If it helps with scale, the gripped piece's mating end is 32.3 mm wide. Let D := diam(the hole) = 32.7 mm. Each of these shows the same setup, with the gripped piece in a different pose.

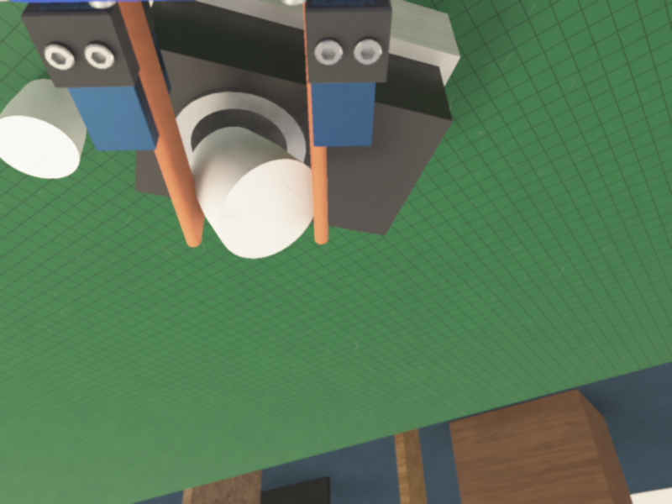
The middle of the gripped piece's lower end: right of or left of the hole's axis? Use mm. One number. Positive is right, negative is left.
-3
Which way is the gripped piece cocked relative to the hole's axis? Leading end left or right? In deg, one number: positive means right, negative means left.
-30

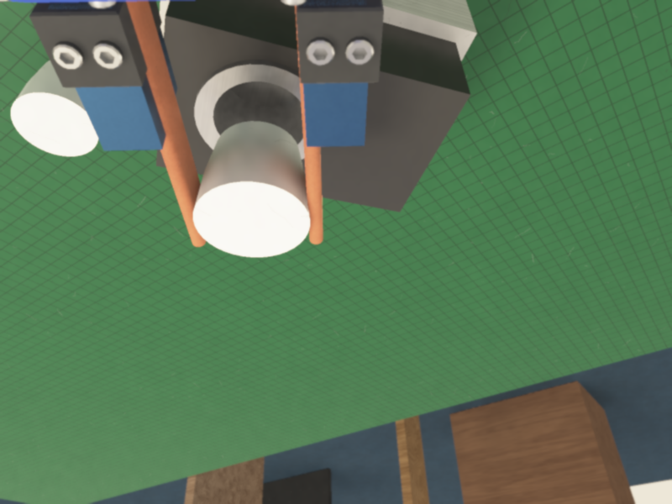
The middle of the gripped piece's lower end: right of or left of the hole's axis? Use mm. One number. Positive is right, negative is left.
0
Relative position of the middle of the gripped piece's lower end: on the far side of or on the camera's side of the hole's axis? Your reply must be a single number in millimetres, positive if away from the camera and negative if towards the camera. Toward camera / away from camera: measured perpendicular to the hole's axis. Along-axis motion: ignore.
0
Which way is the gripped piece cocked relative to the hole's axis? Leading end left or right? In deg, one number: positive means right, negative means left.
0

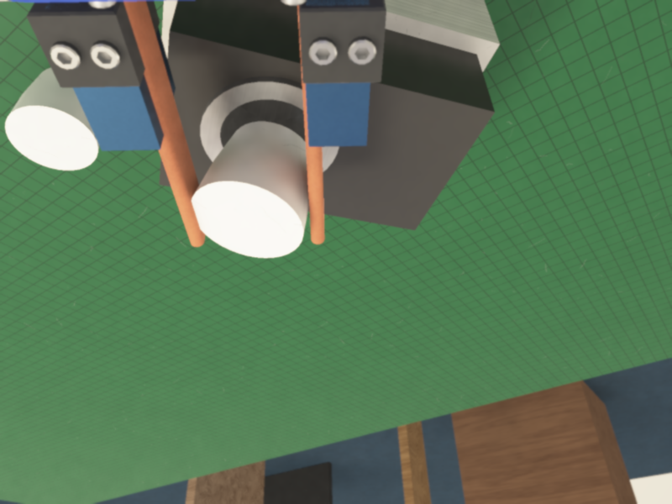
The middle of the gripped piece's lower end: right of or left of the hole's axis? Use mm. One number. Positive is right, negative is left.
1
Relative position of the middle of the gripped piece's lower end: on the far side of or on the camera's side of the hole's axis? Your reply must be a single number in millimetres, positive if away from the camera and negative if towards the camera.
4
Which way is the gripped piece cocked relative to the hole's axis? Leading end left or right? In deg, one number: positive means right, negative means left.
12

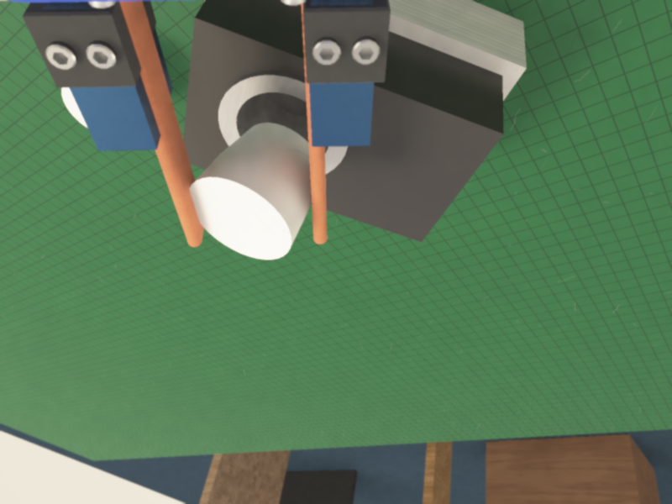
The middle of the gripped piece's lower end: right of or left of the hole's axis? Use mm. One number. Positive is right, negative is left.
3
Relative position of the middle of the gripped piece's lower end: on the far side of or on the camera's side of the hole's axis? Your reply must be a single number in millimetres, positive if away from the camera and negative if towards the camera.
-1
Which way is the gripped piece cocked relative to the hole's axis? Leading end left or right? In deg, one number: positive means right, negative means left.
12

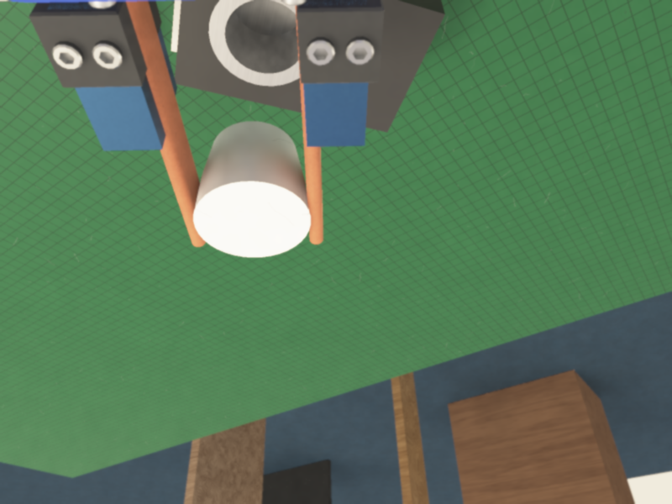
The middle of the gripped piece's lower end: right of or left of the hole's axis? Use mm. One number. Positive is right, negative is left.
0
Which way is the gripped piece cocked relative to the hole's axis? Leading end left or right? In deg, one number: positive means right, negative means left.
-2
